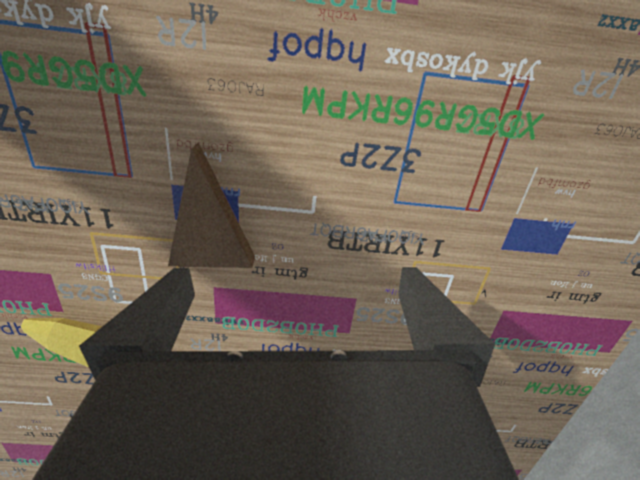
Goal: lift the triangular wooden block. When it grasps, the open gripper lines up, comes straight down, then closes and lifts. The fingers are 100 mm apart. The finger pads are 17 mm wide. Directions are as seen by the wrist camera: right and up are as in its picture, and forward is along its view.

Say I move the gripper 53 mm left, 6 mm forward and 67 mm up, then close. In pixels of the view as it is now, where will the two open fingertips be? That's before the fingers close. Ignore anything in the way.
(89, 145) and (290, 145)

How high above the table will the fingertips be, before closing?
8 mm

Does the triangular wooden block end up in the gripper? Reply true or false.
true

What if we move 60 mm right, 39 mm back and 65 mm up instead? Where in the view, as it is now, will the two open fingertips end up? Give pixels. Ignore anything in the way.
(315, 118) and (585, 118)

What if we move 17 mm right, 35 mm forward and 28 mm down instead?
(242, 322) and (415, 321)

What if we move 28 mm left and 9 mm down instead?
(133, 299) and (341, 298)

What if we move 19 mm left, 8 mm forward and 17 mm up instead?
(160, 244) and (359, 244)

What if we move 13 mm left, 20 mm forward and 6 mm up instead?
(181, 265) and (367, 264)

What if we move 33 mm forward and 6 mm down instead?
(213, 284) and (386, 284)

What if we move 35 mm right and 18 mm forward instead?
(270, 277) and (457, 276)
